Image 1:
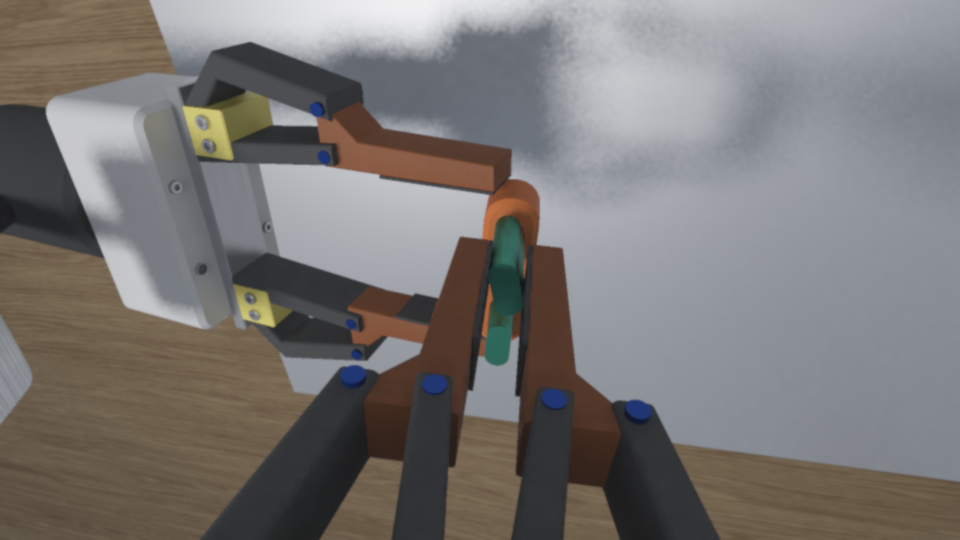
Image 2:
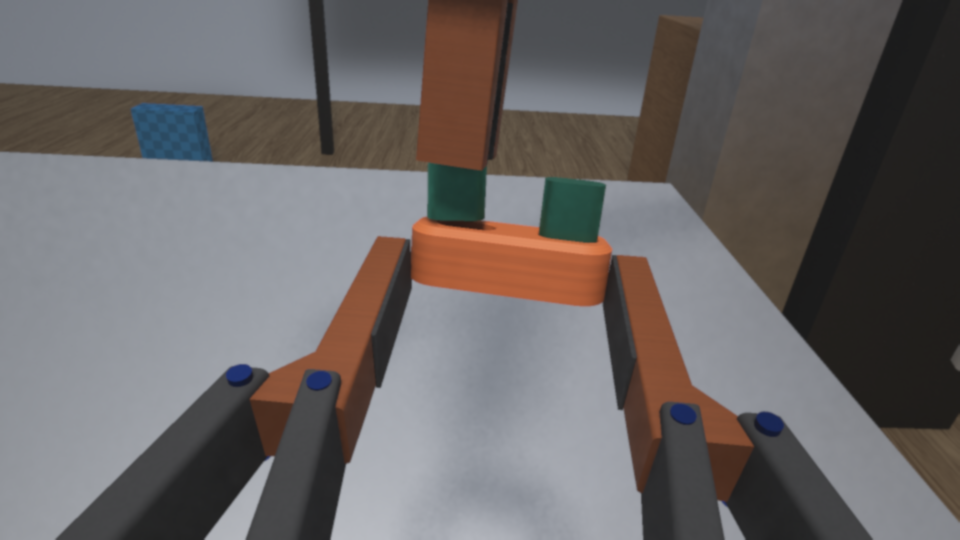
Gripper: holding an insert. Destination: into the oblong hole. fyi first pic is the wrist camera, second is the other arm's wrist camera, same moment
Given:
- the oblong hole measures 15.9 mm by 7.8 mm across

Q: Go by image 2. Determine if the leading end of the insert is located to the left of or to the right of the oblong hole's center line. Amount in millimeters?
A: 3.1 mm left

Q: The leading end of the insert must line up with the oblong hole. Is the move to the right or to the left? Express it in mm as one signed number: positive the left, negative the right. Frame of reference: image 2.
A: -3.1

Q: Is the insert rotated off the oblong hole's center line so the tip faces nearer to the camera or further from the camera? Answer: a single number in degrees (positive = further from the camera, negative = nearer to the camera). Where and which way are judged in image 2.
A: -1.4

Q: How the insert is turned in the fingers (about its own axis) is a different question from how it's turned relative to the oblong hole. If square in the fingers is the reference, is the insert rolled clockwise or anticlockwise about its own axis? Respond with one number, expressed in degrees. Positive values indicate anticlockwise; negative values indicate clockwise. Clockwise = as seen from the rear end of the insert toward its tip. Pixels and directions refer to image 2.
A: 14.5

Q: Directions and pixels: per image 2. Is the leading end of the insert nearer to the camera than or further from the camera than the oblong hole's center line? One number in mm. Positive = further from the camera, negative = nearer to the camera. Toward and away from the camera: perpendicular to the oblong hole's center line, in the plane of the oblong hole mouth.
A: 0.6

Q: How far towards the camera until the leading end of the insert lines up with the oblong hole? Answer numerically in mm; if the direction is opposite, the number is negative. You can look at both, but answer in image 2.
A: 0.6

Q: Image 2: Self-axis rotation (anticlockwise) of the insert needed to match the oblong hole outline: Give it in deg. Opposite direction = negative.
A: -14.5

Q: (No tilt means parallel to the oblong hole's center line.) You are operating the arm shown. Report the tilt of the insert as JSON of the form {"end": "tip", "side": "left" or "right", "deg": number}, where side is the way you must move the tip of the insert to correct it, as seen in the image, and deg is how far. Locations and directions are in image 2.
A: {"end": "tip", "side": "left", "deg": 2.4}
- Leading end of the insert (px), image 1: x=510, y=239
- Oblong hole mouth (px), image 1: x=509, y=245
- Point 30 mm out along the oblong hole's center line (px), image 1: x=502, y=304
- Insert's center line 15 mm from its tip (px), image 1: x=508, y=264
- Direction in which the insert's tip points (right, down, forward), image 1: [0.08, -0.50, 0.86]
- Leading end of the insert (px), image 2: x=456, y=217
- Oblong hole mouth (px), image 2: x=467, y=224
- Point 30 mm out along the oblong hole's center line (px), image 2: x=476, y=110
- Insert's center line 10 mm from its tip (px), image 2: x=457, y=180
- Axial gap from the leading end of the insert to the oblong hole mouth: 1.5 mm
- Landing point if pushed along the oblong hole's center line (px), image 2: x=455, y=222
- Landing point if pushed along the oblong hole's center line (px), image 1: x=510, y=236
